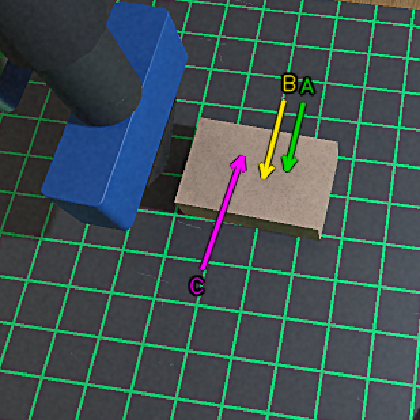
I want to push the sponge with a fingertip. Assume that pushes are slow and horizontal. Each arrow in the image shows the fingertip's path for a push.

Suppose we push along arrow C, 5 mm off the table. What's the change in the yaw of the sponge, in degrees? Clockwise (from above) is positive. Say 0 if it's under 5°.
42
